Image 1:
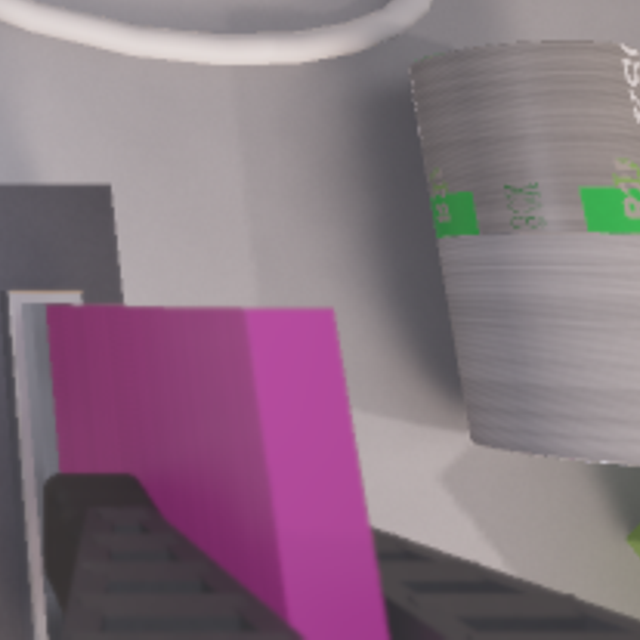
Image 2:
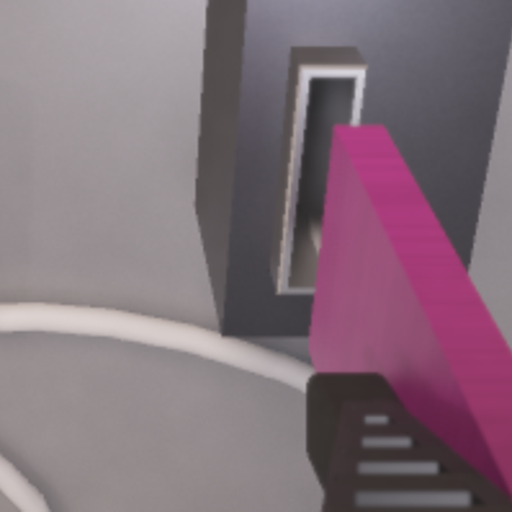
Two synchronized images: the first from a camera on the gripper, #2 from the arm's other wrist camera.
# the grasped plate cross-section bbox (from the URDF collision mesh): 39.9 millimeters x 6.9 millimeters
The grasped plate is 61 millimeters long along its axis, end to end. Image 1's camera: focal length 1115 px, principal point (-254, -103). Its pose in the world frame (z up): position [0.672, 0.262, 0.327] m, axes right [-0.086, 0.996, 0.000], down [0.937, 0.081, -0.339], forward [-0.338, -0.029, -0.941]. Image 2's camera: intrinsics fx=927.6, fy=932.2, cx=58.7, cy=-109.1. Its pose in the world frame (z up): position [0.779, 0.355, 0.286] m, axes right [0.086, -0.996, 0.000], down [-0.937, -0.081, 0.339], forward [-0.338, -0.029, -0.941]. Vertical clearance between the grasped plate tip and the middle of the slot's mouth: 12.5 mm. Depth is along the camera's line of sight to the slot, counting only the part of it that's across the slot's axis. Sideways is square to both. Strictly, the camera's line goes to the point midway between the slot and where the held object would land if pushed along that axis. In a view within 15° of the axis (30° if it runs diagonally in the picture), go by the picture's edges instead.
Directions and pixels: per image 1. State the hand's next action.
It's lined up and straight, so guide it straight in.
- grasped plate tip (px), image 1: (88, 478)
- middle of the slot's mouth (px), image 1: (60, 464)
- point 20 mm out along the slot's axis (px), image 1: (106, 488)
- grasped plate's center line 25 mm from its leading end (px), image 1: (159, 516)
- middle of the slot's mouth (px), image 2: (320, 187)
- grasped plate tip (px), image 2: (343, 241)
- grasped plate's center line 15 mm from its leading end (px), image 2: (376, 320)
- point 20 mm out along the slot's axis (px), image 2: (359, 279)
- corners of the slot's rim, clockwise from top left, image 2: (309, 76), (357, 76), (330, 288), (287, 288)
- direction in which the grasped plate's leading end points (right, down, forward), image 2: [0.00, -0.34, 0.94]
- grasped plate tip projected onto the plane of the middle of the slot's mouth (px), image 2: (320, 187)
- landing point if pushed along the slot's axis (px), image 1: (60, 464)
